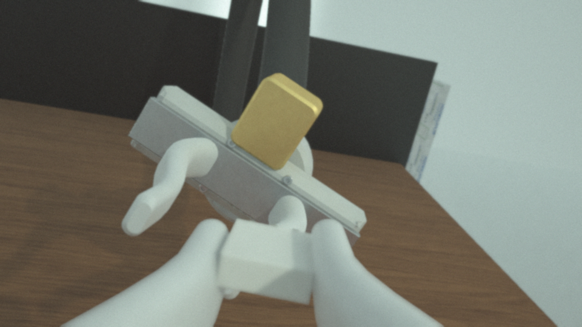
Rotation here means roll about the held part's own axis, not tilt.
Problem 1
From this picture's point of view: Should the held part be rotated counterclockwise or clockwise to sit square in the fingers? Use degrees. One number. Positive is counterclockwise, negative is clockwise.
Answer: 12
